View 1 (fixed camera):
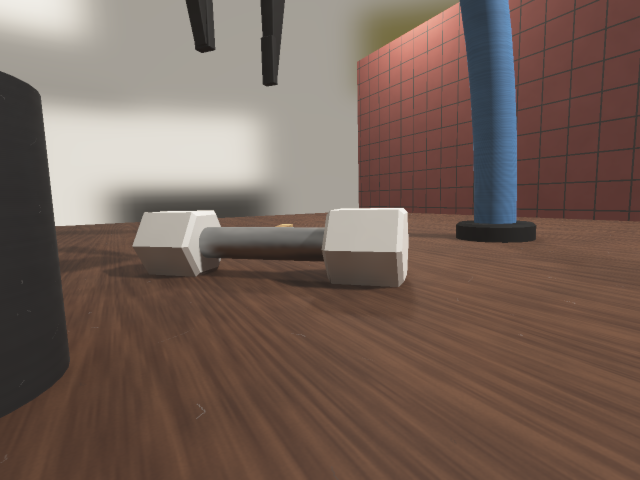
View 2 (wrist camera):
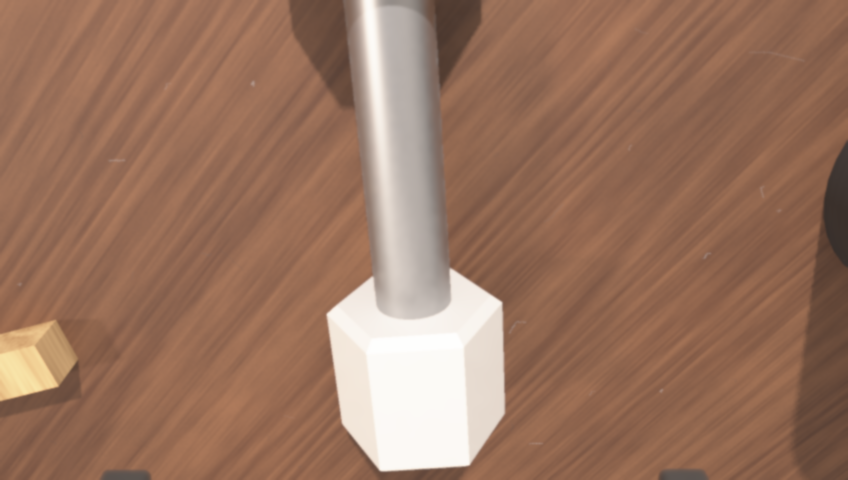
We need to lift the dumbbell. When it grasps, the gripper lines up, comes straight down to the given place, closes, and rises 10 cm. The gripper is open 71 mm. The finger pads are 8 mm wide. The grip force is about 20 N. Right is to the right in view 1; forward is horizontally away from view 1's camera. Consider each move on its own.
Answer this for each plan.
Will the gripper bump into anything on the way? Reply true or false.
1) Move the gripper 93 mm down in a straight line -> false
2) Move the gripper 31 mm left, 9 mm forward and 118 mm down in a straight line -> false
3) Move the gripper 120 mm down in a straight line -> false
